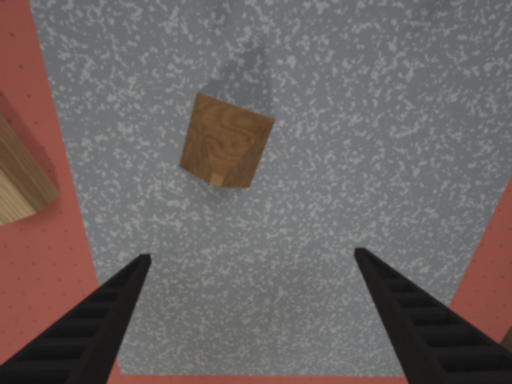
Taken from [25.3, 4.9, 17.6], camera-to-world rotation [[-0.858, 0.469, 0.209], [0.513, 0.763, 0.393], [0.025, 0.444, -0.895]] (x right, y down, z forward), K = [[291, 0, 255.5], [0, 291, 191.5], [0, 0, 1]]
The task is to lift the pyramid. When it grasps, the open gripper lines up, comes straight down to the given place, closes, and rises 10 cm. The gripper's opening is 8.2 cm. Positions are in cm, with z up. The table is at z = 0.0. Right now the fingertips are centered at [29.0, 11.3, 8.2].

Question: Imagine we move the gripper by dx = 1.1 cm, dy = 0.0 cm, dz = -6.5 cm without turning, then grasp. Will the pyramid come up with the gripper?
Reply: No.

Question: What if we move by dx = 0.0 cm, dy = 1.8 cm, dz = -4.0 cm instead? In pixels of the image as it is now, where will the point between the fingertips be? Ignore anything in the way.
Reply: [268, 230]

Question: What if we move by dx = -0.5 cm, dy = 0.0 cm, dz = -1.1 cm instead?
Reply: [261, 234]

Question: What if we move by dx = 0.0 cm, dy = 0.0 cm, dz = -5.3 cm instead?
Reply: [251, 194]
